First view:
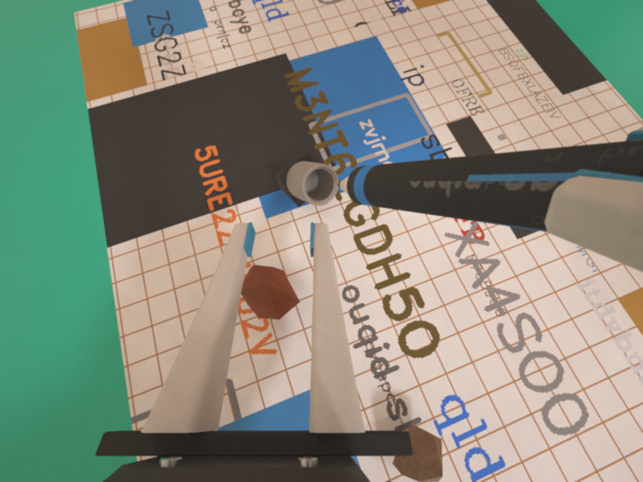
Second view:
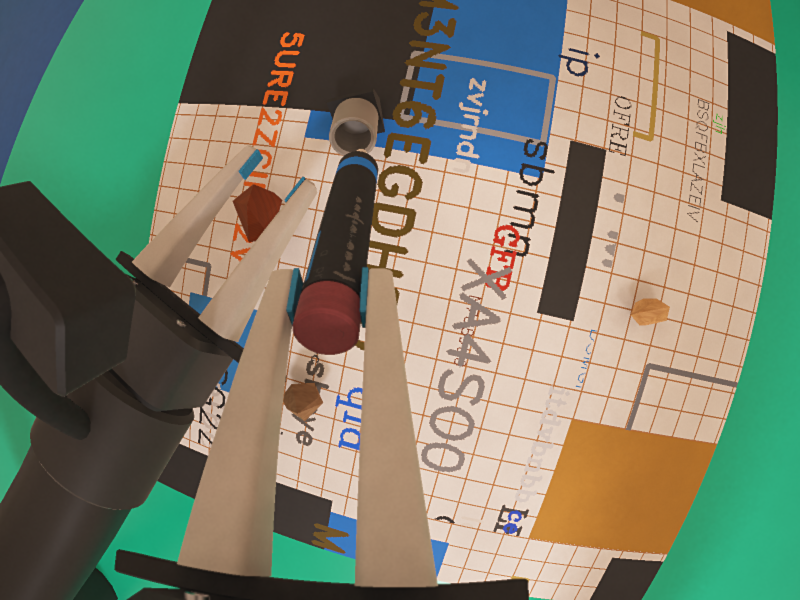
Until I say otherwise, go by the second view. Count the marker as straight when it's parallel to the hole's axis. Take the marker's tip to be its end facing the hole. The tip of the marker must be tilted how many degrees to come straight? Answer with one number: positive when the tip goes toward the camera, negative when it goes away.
+7.8°
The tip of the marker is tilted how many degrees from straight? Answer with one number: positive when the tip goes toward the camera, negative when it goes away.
-7.8°
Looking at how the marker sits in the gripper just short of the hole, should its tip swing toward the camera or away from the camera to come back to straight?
Its tip should swing 7.8° toward the camera.
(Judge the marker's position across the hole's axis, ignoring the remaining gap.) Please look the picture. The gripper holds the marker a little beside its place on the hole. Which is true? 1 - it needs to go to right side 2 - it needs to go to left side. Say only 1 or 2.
2
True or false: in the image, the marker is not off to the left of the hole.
True
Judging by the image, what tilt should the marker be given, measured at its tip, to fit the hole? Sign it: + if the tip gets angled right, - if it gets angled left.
-2.2°
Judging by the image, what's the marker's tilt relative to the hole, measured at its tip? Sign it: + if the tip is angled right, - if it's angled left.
2.2°
